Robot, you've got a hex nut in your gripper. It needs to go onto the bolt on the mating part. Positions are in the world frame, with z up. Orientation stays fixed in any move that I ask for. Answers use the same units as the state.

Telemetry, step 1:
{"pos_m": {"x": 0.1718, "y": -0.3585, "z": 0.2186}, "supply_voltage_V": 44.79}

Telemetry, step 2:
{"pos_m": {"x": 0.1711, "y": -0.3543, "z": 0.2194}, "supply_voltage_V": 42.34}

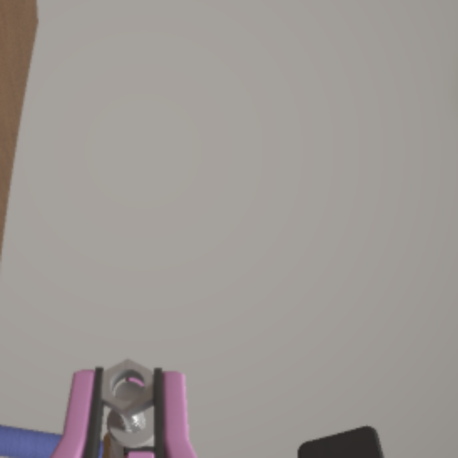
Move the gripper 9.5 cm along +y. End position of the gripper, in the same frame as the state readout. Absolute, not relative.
{"x": 0.1711, "y": -0.2593, "z": 0.2194}
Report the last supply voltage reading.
42.34 V
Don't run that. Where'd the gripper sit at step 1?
{"x": 0.1718, "y": -0.3585, "z": 0.2186}
